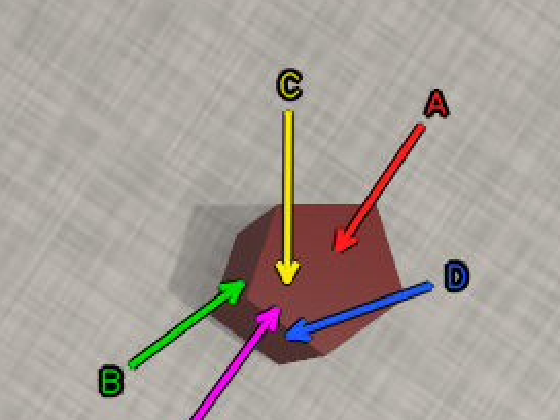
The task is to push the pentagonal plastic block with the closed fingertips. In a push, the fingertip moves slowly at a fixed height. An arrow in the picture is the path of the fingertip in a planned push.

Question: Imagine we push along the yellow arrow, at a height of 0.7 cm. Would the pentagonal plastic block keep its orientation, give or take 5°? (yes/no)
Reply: yes
